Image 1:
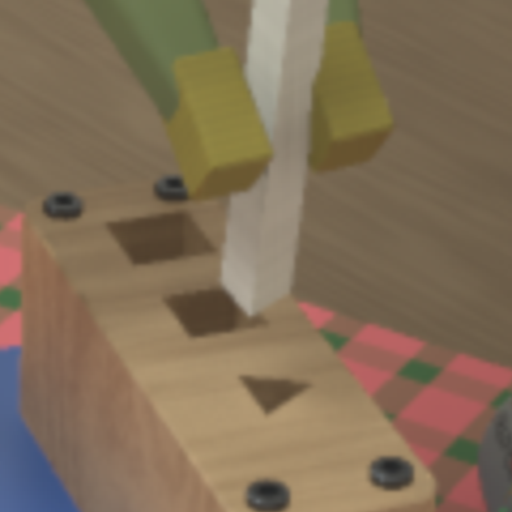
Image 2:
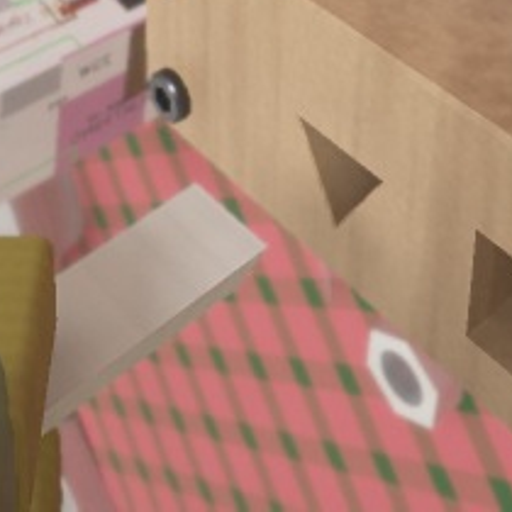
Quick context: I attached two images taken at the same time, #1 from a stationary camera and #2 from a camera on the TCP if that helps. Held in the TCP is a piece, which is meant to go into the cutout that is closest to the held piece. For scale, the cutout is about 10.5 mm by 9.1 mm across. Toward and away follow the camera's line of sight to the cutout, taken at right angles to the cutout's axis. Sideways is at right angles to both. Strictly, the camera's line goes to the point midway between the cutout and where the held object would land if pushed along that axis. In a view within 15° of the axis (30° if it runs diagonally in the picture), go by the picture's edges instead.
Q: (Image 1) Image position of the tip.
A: [253, 296]
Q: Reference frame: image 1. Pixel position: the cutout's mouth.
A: [273, 389]
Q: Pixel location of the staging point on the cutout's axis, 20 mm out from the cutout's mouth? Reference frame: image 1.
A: [280, 257]
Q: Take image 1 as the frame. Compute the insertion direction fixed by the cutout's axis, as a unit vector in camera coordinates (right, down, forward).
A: [-0.05, 0.87, 0.48]
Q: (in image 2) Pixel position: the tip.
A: [232, 238]
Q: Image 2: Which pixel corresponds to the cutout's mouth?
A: [336, 175]
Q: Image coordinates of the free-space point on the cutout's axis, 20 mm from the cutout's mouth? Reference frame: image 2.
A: [162, 293]
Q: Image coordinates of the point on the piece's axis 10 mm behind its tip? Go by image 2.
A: [134, 309]
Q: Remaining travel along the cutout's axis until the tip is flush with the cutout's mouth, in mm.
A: 13.8 mm
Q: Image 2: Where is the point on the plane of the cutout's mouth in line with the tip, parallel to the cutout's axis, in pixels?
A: [350, 159]
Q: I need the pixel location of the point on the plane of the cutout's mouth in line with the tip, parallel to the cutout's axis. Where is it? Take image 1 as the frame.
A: [249, 387]
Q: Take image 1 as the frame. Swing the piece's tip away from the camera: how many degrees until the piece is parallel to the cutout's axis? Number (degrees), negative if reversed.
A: +1
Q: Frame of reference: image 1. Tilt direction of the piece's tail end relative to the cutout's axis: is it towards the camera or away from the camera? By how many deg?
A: away, 1°
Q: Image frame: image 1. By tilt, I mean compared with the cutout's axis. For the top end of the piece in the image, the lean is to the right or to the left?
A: right
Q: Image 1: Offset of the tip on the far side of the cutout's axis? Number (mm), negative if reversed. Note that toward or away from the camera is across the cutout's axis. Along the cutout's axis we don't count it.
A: +0.3
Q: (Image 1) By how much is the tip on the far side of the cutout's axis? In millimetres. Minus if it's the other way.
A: +0.3
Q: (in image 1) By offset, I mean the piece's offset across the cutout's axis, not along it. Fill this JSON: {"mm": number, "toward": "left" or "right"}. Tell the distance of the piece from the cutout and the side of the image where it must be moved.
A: {"mm": 3.1, "toward": "right"}
